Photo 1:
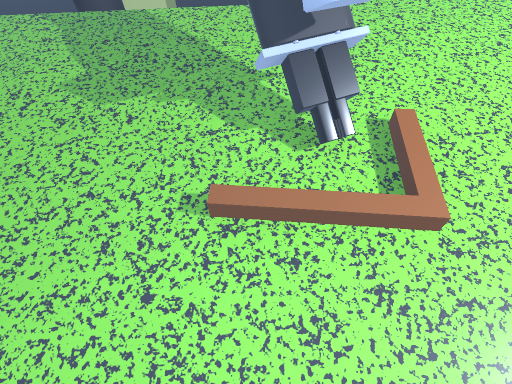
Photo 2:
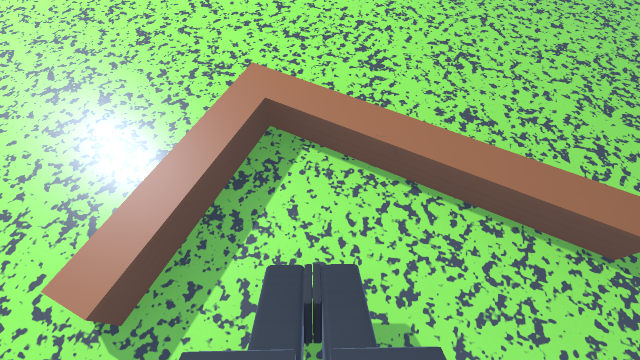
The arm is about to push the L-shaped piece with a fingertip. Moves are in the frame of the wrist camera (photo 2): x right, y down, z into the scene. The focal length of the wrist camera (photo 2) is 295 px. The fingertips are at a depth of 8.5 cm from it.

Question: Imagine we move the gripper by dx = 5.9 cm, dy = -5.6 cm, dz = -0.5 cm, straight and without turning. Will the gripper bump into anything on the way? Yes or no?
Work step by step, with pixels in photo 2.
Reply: Path of the gripper's tip: (312, 282) to (527, 83)
Height above the table: 1.2 cm to 4.6 cm
Nothing is in the way.
Answer: No
